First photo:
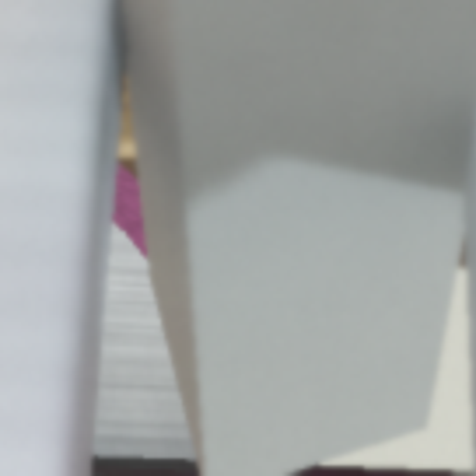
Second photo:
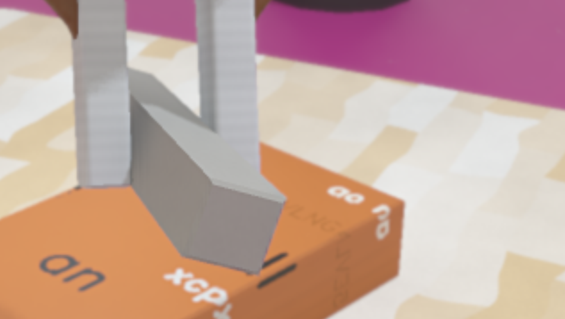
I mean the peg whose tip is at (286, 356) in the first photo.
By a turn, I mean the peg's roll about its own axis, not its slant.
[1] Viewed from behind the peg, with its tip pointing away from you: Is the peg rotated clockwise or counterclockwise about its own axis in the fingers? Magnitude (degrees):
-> 17.4 degrees counterclockwise

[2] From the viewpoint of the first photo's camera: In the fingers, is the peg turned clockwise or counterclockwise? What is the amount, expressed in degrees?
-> 17.4 degrees counterclockwise

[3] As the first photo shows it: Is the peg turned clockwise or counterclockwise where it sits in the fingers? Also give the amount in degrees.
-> 17.4 degrees counterclockwise
